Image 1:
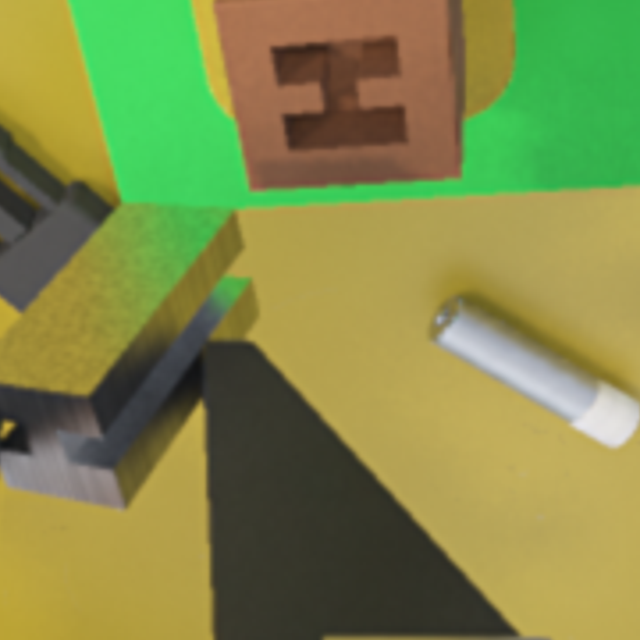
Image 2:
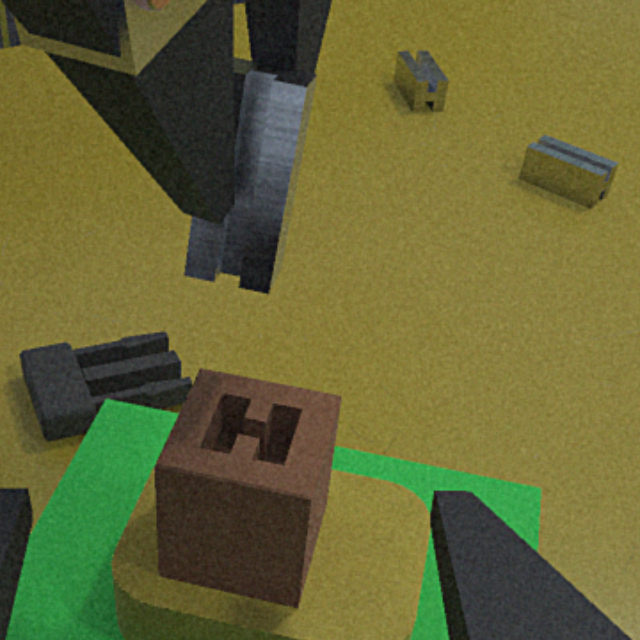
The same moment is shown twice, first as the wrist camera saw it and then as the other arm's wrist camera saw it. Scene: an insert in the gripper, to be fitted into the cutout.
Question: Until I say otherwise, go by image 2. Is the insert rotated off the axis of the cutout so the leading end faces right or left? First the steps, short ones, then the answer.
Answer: Leading end at (234, 271)
30 mm back along its center line: (265, 77)
If it were straight, that would be at (240, 90)
The difference has a component of 24.8 px right
At about 6.99 px/mm, that's 24.8 / 6.99 = 3.5 mm
Its tail end leans asin(3.5 / 30) = 7° that way, so its leading end points left
Final answer: Left

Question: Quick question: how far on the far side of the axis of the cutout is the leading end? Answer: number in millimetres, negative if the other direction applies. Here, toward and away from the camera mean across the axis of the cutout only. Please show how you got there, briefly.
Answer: Image 2: leading end at (234, 271), cutout at (252, 427)
Image 1: leading end at (192, 258), cutout at (340, 95)
Let g be the gap along the axis, d the offset away from image 2's camera, and s the offset to the right in image 2
s ≈ -4.0 mm
In image 2 it looks 25.1 mm out along the axis: 0.73 g + 0.68 d + 0.01 s = 25.1
In image 1 it looks -12.7 mm across the axis (right is positive): -0.88 d - 0.48 s = -12.7
Solving: g = 19.0 mm, d = 16.6 mm
Final answer: 16.6

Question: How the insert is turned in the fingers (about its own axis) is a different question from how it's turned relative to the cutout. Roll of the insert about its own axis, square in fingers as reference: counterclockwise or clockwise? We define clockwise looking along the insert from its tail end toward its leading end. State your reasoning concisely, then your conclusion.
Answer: Across its leading end, its midline runs from (193, 262) to (275, 280)
Square in the fingers, that would run from (197, 259) to (272, 283)
So it's rolled about 16° counterclockwise
Final answer: Counterclockwise

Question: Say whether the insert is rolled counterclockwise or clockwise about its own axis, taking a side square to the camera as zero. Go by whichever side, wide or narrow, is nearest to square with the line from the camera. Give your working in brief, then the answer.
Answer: Across its leading end, its midline runs from (193, 262) to (275, 280)
Square to the camera, that would run from (192, 264) to (276, 278)
So it's rolled about 8° clockwise
Final answer: Clockwise

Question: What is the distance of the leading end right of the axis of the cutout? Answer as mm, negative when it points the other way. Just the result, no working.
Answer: -4.0

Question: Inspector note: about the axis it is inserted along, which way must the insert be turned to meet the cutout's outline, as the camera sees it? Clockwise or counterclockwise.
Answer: clockwise

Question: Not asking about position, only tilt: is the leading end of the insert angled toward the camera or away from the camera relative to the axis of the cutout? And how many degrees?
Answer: Toward, 14 degrees

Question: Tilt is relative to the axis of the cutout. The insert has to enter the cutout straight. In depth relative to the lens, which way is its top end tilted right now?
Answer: Away from the lens
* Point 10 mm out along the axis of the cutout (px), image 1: (331, 144)
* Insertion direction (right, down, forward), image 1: [0.20, -0.63, 0.75]
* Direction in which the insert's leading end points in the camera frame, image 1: [0.46, -0.57, 0.68]
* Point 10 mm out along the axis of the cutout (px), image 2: (254, 381)
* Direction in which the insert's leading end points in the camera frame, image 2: [-0.17, 0.85, 0.49]
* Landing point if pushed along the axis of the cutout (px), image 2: (231, 362)
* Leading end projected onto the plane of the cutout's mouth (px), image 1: (219, 161)
